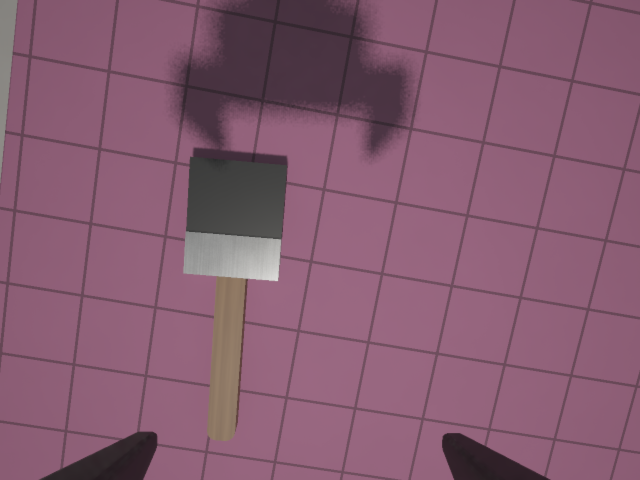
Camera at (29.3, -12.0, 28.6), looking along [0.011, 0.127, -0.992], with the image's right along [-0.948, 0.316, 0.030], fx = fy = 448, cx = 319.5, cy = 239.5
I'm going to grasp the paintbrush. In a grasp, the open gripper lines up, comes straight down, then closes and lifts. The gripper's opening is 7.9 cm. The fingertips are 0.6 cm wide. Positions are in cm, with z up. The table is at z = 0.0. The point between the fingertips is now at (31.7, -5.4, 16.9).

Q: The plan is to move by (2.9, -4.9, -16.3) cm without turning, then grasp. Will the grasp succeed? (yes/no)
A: yes
